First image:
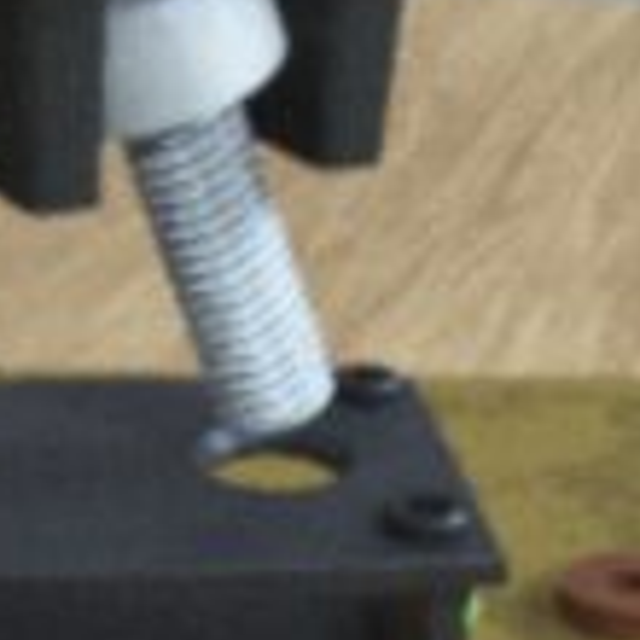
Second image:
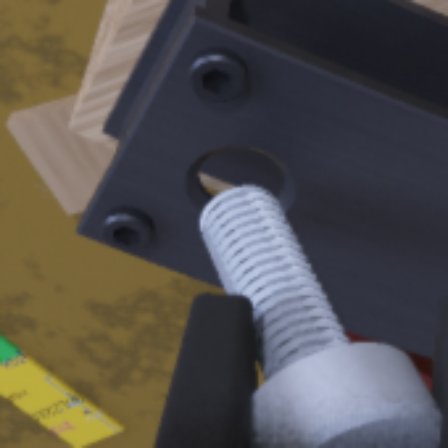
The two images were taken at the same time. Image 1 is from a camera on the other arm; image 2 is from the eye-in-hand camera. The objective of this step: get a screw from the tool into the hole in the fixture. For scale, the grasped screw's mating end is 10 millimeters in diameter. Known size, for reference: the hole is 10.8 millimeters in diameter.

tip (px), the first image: (275, 399)
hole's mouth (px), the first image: (274, 454)
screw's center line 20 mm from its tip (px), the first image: (203, 192)
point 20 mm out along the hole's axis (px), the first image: (282, 223)
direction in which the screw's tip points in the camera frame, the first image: [0.26, 0.84, 0.48]
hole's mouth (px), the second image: (240, 187)
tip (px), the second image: (238, 214)
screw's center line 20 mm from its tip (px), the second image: (295, 334)
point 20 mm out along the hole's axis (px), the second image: (227, 308)
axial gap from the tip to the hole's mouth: 5 mm
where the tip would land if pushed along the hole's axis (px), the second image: (241, 187)
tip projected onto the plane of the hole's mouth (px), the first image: (273, 455)

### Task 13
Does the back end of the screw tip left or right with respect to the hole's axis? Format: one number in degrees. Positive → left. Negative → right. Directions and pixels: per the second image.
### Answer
-21

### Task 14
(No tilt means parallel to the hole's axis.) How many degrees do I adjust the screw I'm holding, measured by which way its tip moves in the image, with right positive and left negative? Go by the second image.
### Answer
21°

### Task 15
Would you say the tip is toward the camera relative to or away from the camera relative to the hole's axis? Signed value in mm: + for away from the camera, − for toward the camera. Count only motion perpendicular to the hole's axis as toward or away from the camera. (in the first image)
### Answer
0
